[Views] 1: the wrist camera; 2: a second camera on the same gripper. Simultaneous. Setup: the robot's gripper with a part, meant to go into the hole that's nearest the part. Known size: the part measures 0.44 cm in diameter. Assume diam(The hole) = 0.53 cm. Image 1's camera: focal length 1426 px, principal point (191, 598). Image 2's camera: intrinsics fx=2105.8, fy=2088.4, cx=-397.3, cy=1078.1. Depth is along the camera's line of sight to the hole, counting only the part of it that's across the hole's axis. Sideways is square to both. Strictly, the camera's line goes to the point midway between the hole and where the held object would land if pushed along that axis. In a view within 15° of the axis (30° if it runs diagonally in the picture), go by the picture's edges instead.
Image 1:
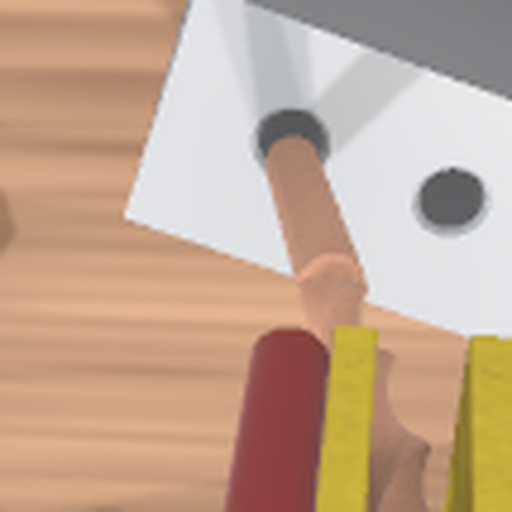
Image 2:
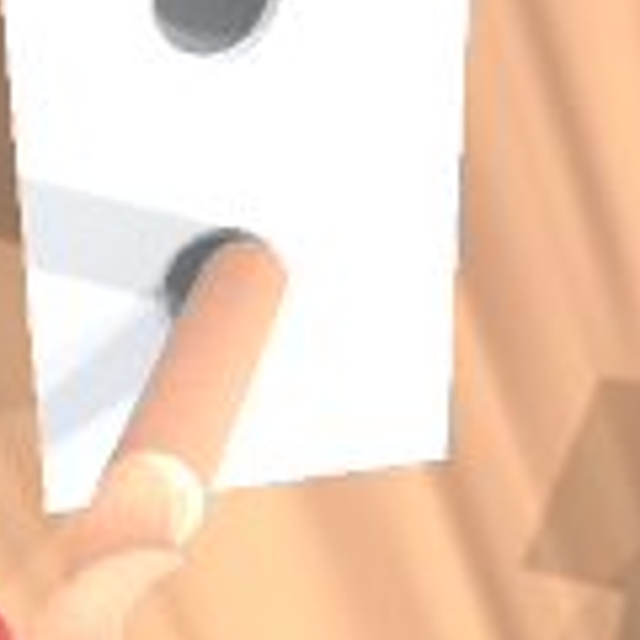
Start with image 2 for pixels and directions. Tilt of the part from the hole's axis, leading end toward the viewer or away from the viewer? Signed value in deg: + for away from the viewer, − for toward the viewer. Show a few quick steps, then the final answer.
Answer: Leading end at (243, 281)
30 mm back along its center line: (135, 530)
If it were straight, that would be at (320, 571)
The difference has a component of 83.3 px toward the viewer
At about 22.4 px/mm, that's 83.3 / 22.4 = 3.7 mm
Its back end leans asin(3.7 / 30) = 7° that way, so its leading end points away from the viewer
=> +7
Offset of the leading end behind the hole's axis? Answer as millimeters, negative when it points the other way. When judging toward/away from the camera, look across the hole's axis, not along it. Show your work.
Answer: Image 2: leading end at (243, 281), hole at (218, 291)
Image 1: leading end at (291, 162), hole at (291, 144)
Let g be the gap along the axis, d the offset away from image 2's camera, and s the offset to the right in image 2
s ≈ 1.2 mm
In image 2 it looks 0.0 mm out along the axis: 0.38 g + 0.92 d - 0.01 s = 0.0
In image 1 it looks 1.4 mm out along the axis: 0.45 g - 0.02 d + 0.89 s = 1.4
Solving: g = 0.7 mm, d = -0.3 mm
=> -0.3
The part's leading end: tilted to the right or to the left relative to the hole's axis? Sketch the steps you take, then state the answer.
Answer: Leading end at (243, 281)
30 mm back along its center line: (135, 530)
If it were straight, that would be at (320, 571)
The difference has a component of 168.4 px to the left
At about 26.89 px/mm, that's 168.4 / 26.89 = 6.3 mm
Its back end leans asin(6.3 / 30) = 12° that way, so its leading end points to the right
=> right
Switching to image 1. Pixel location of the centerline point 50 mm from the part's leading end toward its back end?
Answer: (384, 446)
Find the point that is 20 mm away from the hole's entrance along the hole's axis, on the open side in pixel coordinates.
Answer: (272, 277)
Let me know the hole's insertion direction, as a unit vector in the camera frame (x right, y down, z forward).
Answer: [0.11, -0.69, 0.71]
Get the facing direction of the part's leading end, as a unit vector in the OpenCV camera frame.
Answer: [-0.03, -0.54, 0.84]
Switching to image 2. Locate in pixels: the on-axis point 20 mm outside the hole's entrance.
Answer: (260, 467)
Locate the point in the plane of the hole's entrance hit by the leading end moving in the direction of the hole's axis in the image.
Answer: (242, 277)
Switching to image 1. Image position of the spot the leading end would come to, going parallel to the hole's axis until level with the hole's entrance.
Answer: (291, 159)
